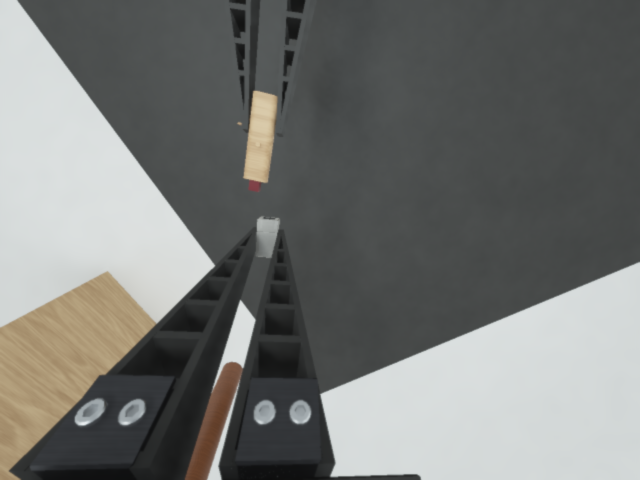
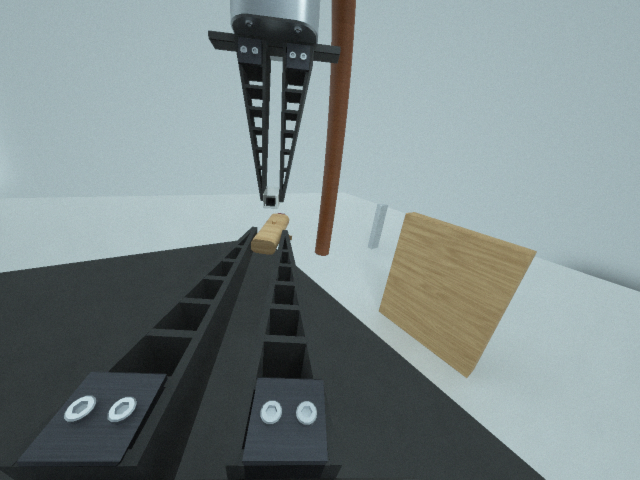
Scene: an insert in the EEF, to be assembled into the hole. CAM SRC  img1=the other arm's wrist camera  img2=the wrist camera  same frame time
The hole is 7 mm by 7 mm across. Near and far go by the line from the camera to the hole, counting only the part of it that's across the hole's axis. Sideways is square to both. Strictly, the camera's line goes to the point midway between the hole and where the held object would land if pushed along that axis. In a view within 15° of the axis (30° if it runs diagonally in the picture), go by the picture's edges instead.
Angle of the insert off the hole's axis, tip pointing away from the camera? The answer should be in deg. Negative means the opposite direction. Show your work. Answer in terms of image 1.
Tip at [254, 190]
50 mm back along its center line: [265, 104]
If it were straight, that would be at [258, 105]
The difference has a component of 2.4 px nearer to the camera
At about 0.56 px/mm, that's 2.4 / 0.56 = 4.3 mm
Its rear end leans asin(4.3 / 50) = 5° that way, so its tip points further from the camera
So: 5
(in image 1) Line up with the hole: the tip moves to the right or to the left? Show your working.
Tip at [254, 190], hole at [269, 218]
Gap along the axis ≈ 16.1 mm
Pushed straight in, it lands at [253, 215]
Its miss has a component of 15.8 px to the left
Scale that way ≈ 1.6 px/mm
Offset = 15.8 / 1.6 = 9.9 mm
So: right
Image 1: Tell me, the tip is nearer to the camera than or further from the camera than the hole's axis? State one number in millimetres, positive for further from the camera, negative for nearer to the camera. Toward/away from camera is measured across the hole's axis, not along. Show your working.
Image 1: tip at [254, 190], hole at [269, 218]
Image 2: tip at [281, 216], hole at [270, 202]
Let g be the gap along the axis, d the offset away from image 1's camera, and s the offset to the right in image 1
s ≈ -9.9 mm
In image 1 it looks 16.9 mm out along the axis: 0.99 g + 0.14 d = 16.9
In image 2 it looks 7.2 mm out along the axis: 0.37 g + 0.8 d + 0.47 s = 7.2
Solving: g = 16.0 mm, d = 7.4 mm
So: 7.4
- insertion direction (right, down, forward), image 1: [-0.10, 0.97, 0.21]
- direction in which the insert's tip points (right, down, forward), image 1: [-0.20, 0.94, 0.27]
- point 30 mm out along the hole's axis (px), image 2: [264, 215]
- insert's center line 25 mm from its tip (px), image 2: [274, 228]
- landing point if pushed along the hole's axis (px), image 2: [283, 209]
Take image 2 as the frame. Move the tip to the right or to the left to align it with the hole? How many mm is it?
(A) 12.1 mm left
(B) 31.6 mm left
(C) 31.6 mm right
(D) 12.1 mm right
A
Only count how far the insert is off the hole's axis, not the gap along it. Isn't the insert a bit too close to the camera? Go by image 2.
No
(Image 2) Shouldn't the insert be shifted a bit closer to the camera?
Yes
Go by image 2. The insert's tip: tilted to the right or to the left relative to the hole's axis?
right
